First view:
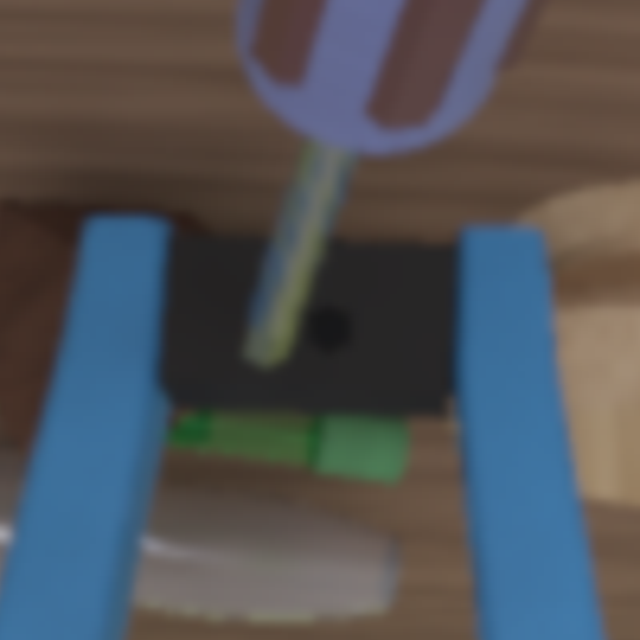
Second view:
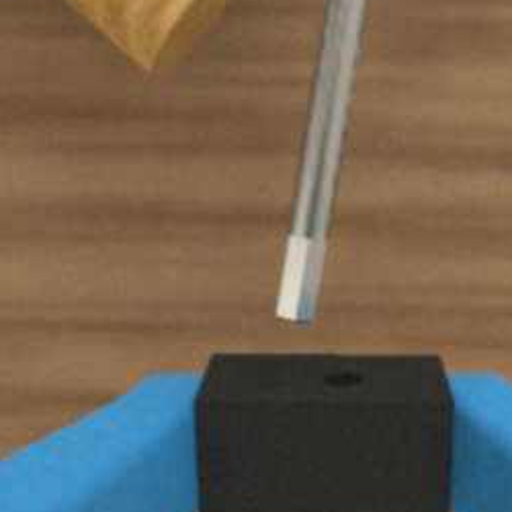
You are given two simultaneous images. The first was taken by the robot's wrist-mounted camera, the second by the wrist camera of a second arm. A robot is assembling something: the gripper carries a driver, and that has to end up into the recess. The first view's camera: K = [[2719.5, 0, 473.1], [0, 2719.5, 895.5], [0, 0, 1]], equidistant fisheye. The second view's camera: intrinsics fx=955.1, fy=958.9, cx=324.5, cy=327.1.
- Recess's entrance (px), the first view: (328,328)
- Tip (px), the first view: (264,345)
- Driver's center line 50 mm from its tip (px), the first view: (323,166)
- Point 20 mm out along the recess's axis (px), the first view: (318,286)
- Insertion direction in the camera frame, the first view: [0.00, 0.00, 1.00]
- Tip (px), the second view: (294,319)
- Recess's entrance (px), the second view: (343,378)
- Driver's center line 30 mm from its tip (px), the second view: (336,63)
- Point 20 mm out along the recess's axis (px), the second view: (343,222)
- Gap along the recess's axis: 9 mm
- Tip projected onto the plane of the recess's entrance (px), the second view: (295,390)
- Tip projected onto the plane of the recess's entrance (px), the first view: (271,362)
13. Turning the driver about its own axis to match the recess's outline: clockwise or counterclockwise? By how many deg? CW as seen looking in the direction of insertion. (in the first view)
Hard to tell from this view: somewhere between 9 degrees clockwise and 24 degrees counterclockwise. A closer look or another angle would help.
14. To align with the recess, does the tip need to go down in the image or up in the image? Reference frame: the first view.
Up
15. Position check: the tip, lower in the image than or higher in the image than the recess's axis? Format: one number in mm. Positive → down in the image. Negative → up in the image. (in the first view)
4
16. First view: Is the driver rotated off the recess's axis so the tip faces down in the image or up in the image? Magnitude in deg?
Down, 6 degrees
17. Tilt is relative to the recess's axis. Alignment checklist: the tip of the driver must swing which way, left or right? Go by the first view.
right
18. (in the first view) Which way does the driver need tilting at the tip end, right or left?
Right
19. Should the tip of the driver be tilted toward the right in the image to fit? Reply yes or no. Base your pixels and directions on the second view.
yes
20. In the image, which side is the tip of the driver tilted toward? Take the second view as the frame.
Left
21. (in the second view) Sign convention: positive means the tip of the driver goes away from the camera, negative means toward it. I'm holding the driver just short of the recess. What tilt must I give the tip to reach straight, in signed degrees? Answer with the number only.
7
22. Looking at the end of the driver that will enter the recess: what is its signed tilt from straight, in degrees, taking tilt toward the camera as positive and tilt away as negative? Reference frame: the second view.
7°
